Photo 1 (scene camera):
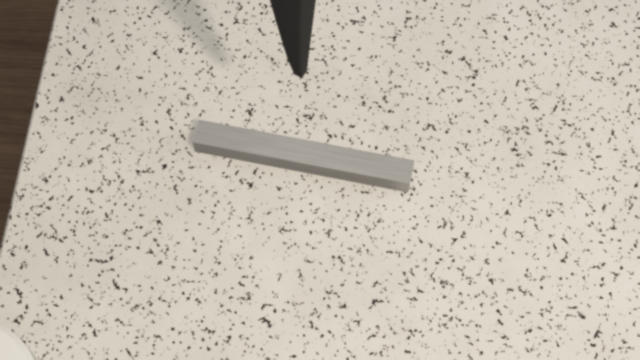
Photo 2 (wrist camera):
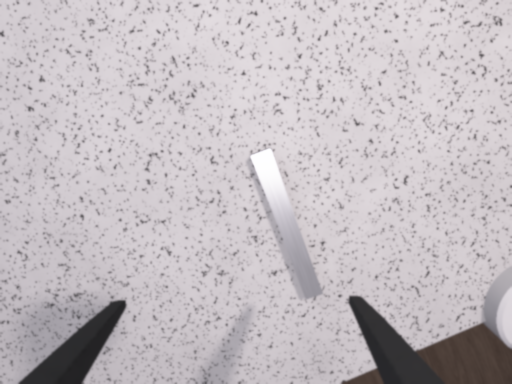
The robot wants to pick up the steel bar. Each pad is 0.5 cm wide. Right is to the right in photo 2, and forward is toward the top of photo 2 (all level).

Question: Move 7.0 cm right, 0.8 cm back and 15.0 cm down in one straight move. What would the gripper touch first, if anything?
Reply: The table
